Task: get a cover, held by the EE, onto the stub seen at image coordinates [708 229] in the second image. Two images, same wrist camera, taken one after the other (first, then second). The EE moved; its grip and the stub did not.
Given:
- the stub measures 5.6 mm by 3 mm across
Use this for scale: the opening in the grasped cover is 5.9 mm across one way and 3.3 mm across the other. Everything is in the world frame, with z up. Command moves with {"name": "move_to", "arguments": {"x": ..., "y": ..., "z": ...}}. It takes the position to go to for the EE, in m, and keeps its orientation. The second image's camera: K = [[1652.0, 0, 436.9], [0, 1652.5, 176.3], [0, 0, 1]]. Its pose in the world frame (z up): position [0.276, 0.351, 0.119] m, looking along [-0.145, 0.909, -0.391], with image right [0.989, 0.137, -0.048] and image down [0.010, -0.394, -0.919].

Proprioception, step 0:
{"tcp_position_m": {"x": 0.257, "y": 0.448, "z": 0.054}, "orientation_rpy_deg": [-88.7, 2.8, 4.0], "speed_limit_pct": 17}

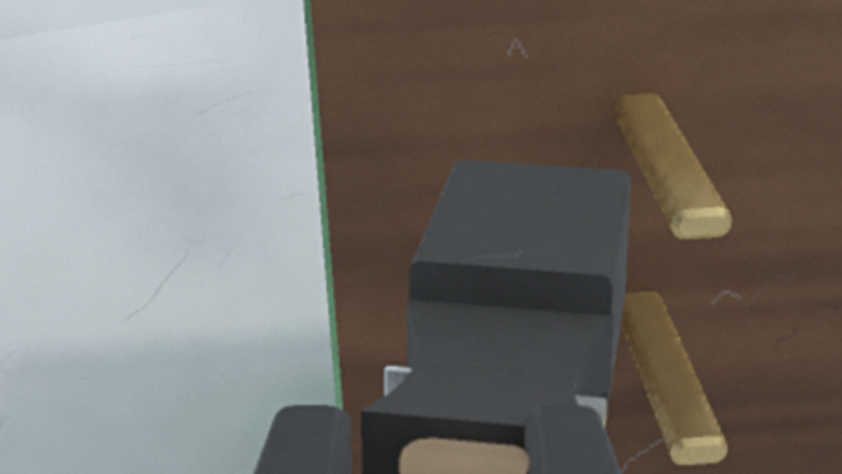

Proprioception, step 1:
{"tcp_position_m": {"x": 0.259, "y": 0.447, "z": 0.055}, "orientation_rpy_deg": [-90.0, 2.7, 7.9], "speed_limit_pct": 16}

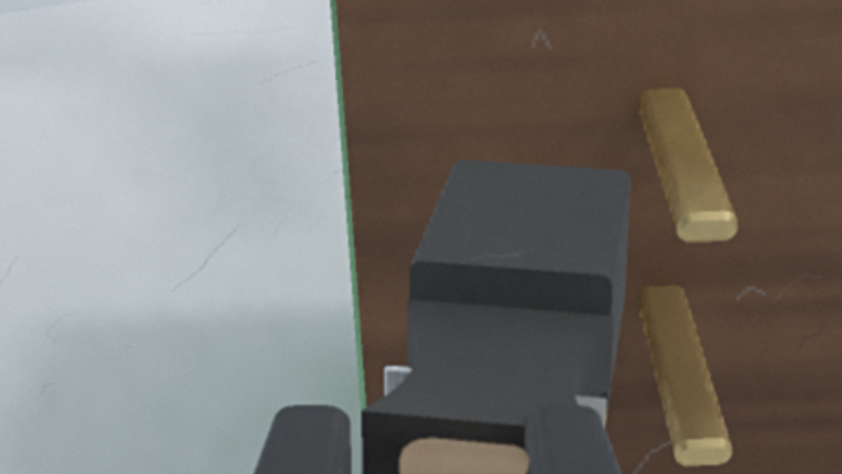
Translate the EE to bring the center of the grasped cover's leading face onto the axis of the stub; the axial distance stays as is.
{"name": "move_to", "arguments": {"x": 0.275, "y": 0.449, "z": 0.053}}

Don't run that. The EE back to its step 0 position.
{"name": "move_to", "arguments": {"x": 0.257, "y": 0.448, "z": 0.054}}

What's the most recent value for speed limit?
16%

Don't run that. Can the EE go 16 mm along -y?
{"name": "move_to", "arguments": {"x": 0.259, "y": 0.431, "z": 0.055}}
